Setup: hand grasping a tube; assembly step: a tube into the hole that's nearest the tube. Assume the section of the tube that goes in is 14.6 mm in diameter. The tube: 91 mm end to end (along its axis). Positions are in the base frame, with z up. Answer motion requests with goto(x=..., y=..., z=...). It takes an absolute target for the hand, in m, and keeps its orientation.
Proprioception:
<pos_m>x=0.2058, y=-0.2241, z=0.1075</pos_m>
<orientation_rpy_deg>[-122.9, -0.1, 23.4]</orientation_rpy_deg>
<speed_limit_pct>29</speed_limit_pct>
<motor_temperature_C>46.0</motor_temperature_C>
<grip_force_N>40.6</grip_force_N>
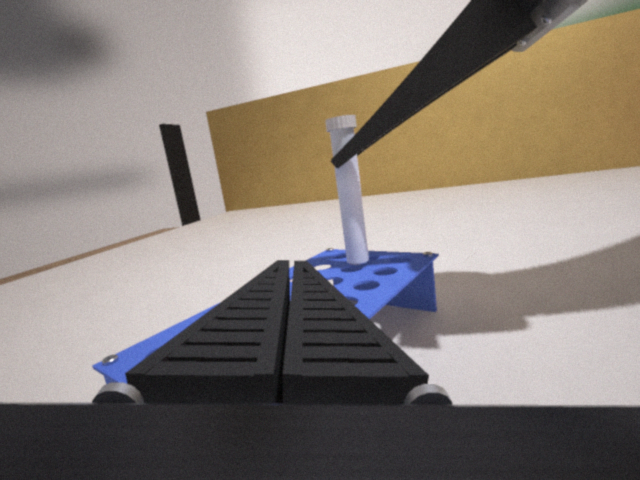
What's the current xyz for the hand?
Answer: x=0.2058, y=-0.2241, z=0.1075
